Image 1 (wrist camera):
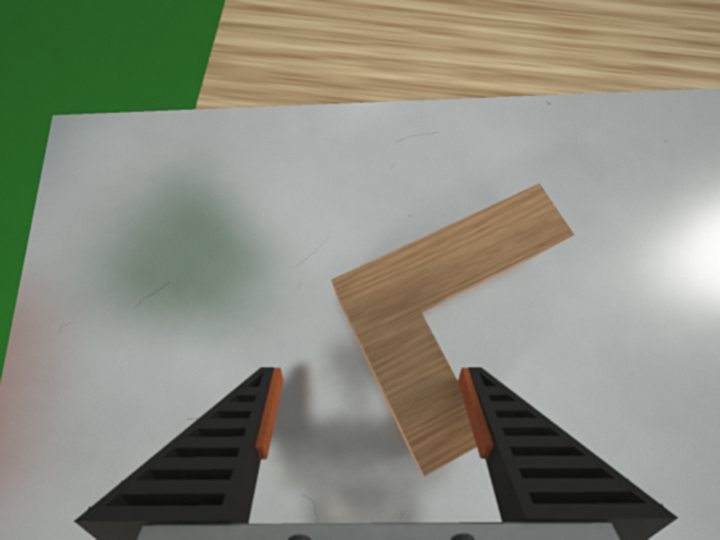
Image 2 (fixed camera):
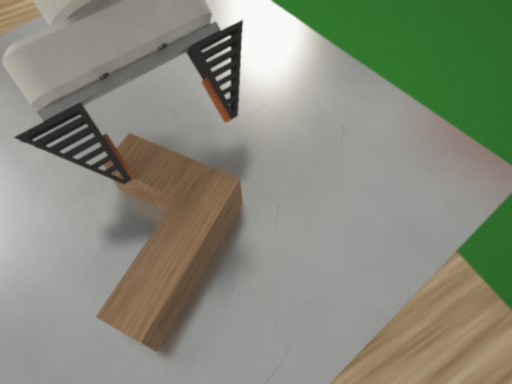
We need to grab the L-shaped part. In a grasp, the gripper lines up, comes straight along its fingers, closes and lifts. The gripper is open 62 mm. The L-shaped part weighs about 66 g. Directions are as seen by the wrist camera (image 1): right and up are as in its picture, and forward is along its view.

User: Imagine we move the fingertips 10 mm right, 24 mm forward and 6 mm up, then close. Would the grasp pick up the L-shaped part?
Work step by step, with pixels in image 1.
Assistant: Open fingertips: [320, 341] and [466, 341]
Their height above the table: 12 mm
Way in: clear.
The fingers overlap it by 32 mm from their tips.
Width at the pads: 37 mm
Once gripped, the pads press on it head-on.
Weight: about 66 g
Center of mass: [436, 304]
The pads can hold that.
Answer: Yes.
